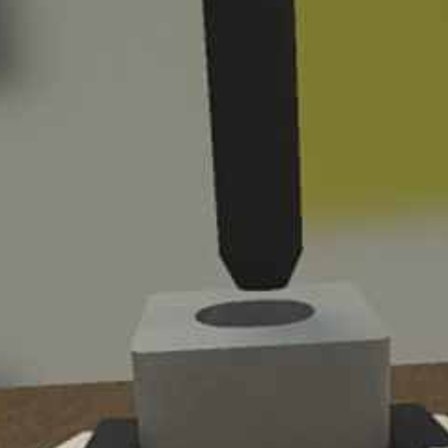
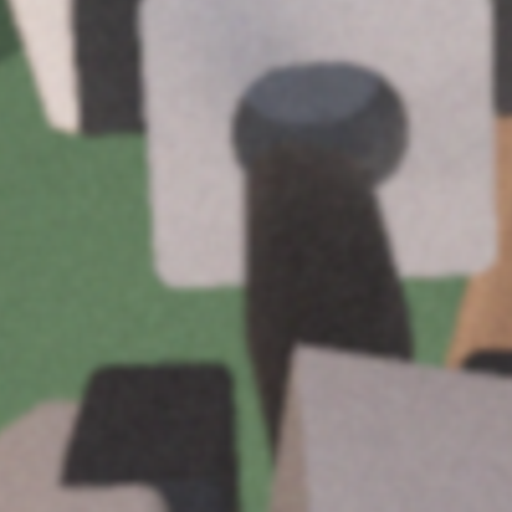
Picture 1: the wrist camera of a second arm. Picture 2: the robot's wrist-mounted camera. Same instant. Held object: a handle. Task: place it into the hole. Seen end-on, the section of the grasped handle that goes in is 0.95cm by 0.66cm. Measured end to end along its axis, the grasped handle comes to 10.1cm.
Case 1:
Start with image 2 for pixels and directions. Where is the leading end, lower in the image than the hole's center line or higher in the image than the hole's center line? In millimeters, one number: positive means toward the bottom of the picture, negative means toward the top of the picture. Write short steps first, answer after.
Leading end at (307, 177), hole at (319, 132)
Gap along the axis ≈ 2.2 mm
Pushed straight in, it lands at (306, 171)
Its miss has a component of 39.3 px toward the bottom of the picture
Scale that way ≈ 13.16 px/mm
Offset = 39.3 / 13.16 = 3.0 mm
Final answer: 3.0
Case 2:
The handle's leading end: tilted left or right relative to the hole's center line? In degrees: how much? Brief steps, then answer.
Leading end at (307, 177)
50 mm back along its center line: (337, 401)
If it were straight, that would be at (332, 379)
The difference has a component of 5.8 px right
At about 20.45 px/mm, that's 5.8 / 20.45 = 0.3 mm
Its tail end leans asin(0.3 / 50) = 0° that way
Final answer: 0°
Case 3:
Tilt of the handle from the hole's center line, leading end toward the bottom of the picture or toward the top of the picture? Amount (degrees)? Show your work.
Leading end at (307, 177)
50 mm back along its center line: (337, 401)
If it were straight, that would be at (332, 379)
The difference has a component of 21.4 px toward the bottom of the picture
At about 19.54 px/mm, that's 21.4 / 19.54 = 1.1 mm
Its tail end leans asin(1.1 / 50) = 1° that way, so its leading end points toward the top of the picture
Final answer: 1° up
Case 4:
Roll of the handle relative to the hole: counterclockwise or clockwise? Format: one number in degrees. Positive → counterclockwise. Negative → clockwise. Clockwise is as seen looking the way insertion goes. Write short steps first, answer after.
Across its leading end, its midline runs from (269, 171) to (345, 183)
Matched to the hole, that would run from (268, 179) to (346, 175)
So it's rolled about 12° clockwise
Final answer: -12
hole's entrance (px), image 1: (254, 312)
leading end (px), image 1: (262, 286)
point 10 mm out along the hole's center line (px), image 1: (250, 223)
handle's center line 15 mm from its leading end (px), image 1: (255, 152)
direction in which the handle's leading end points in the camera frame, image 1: [0.07, 0.96, 0.28]
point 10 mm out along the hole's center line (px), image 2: (324, 157)
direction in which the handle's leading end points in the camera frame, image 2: [0.04, -0.23, 0.97]
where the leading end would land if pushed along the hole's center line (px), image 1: (263, 305)
